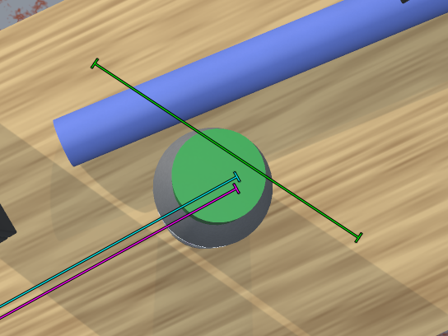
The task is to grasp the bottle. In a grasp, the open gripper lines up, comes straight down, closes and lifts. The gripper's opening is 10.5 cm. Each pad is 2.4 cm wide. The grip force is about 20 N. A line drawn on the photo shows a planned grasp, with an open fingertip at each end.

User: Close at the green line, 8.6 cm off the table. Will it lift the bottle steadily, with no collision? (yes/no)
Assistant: yes
